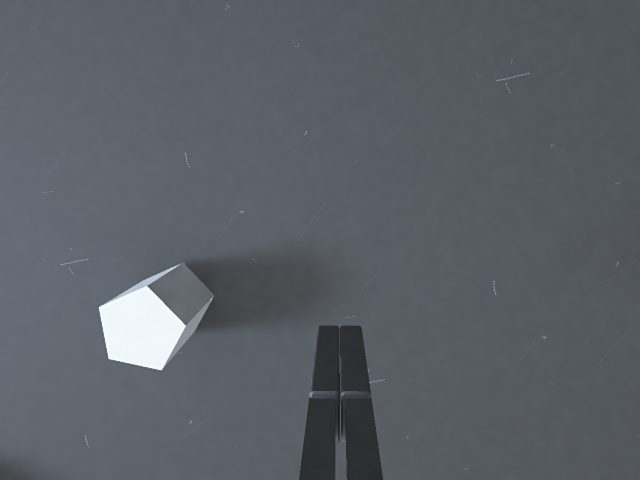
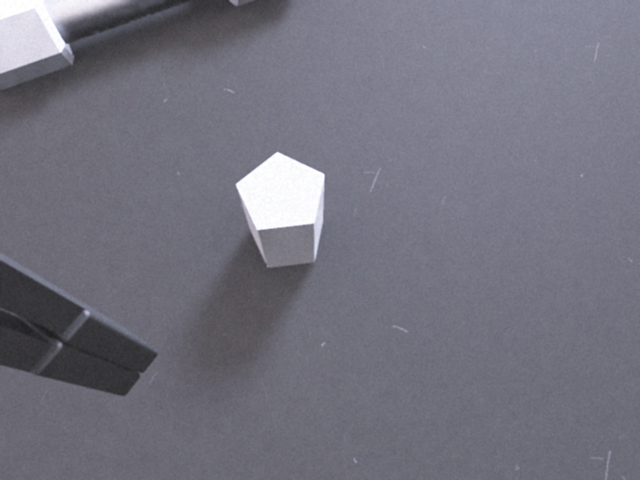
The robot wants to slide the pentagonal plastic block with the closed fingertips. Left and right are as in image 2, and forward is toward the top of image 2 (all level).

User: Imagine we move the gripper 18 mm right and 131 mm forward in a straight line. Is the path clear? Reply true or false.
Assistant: true
